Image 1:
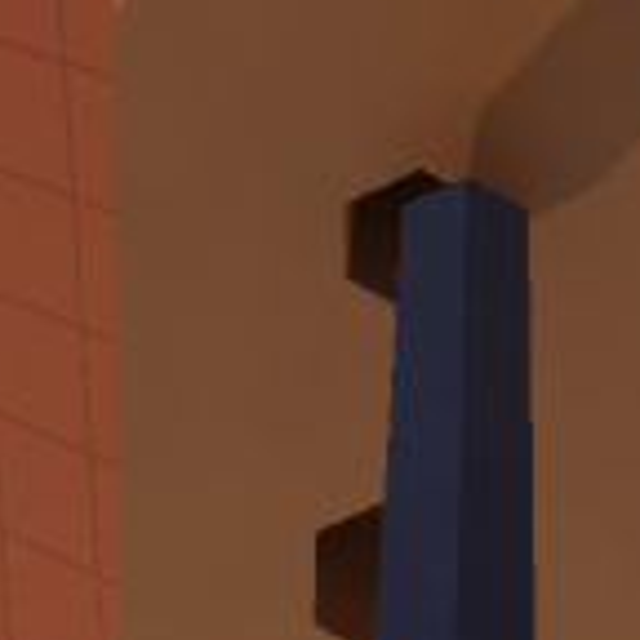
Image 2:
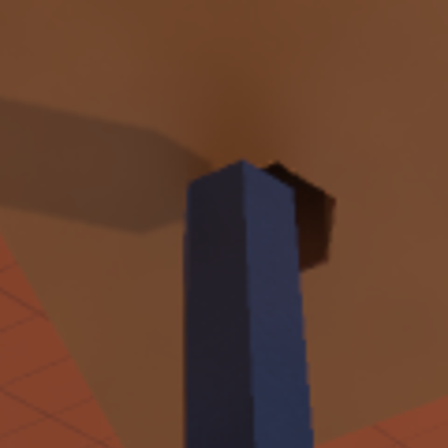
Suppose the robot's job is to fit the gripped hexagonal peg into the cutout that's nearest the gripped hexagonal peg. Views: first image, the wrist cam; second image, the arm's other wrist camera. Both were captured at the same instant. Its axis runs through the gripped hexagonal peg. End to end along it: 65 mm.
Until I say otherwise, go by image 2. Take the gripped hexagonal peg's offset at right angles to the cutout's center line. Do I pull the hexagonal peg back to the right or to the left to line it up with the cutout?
right

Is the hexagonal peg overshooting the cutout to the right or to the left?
left

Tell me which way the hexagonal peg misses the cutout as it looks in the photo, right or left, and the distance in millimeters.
Left, 2.6 millimeters

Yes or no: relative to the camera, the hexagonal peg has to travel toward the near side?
No

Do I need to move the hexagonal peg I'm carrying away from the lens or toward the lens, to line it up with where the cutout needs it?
I need to move it away from the lens.

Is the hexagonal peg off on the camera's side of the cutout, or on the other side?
the camera's side

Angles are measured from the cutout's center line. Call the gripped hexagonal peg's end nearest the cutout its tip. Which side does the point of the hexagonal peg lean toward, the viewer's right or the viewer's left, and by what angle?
The viewer's left, 2°

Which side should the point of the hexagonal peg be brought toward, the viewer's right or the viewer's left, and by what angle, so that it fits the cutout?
The viewer's right, 2°

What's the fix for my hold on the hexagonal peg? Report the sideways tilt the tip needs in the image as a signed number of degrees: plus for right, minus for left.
2°
